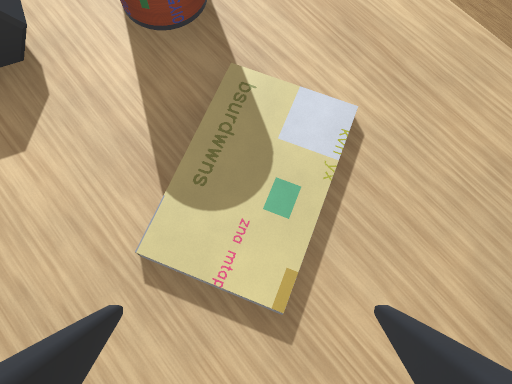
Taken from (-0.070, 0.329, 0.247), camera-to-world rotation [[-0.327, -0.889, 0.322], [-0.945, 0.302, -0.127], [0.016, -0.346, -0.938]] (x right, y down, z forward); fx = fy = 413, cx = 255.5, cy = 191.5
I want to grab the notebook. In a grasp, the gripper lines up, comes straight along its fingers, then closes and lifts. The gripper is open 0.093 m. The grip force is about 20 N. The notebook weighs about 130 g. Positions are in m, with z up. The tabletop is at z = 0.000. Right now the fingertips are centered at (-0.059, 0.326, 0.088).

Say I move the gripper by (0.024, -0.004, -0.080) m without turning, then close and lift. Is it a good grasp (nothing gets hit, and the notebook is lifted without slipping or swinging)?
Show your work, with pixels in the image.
Open fingertips: (160, 277) and (322, 277)
Their height above the table: 0.008 m
Way in: clear.
The fingers overlap it by 0.005 m from their tips.
They meet a corner or a slope.
That's too steep for friction to hold.
Answer: No.
